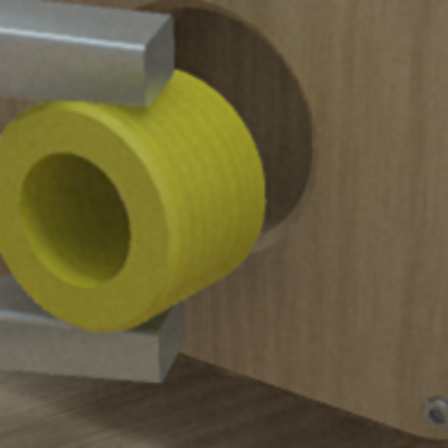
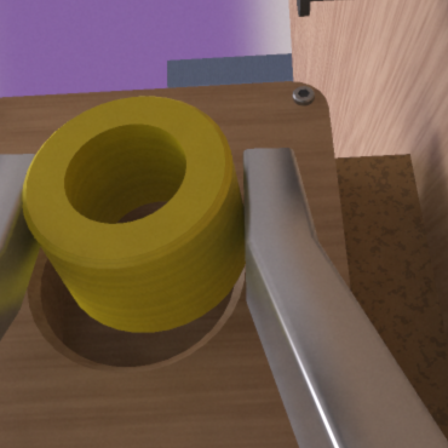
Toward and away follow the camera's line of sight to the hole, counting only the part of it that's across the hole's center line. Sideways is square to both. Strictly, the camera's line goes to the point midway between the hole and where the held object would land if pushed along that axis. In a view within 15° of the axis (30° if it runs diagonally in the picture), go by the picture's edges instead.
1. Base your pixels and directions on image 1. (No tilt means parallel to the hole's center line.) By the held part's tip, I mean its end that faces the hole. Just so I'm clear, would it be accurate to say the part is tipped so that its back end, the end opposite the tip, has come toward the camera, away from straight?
Yes
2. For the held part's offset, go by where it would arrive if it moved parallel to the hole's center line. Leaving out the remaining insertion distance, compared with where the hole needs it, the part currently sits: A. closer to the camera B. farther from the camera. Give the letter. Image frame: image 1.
B
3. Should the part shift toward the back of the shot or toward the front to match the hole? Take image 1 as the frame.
Toward the front
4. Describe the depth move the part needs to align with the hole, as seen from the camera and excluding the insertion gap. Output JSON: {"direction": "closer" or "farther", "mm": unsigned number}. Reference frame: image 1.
{"direction": "closer", "mm": 3.1}
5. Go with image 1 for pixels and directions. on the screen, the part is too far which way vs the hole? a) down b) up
a
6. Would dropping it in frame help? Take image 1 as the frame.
No
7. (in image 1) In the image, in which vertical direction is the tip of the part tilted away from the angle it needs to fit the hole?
Down
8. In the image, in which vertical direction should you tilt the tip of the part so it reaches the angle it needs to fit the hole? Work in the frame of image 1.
Up
